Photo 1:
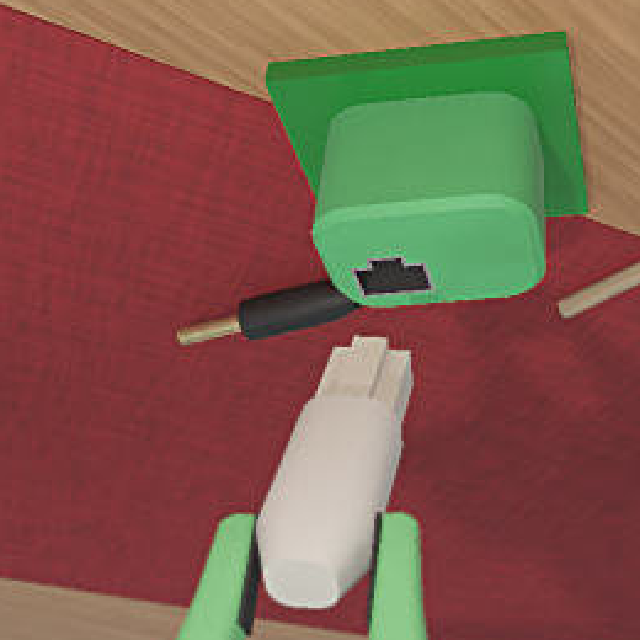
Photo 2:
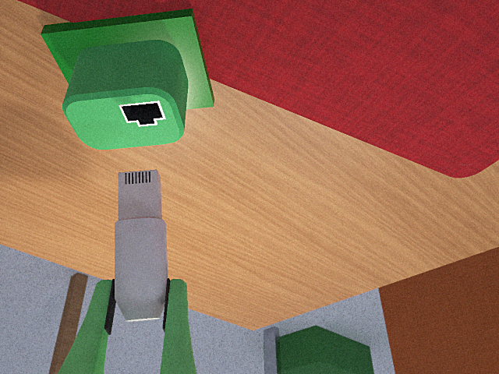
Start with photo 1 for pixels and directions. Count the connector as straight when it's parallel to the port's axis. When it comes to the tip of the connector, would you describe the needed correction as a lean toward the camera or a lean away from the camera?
Toward
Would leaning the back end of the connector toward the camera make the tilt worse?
Yes
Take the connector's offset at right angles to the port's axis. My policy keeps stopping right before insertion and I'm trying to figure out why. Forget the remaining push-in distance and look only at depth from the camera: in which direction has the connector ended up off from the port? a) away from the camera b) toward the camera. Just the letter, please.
b
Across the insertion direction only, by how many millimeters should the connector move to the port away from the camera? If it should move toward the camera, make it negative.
+5.4 mm
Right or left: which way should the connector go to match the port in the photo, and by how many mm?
Right, 1.7 mm
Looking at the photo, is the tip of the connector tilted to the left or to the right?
To the right.
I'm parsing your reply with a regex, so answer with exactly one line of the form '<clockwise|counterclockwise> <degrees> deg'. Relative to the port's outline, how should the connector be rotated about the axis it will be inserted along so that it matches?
counterclockwise 8 deg
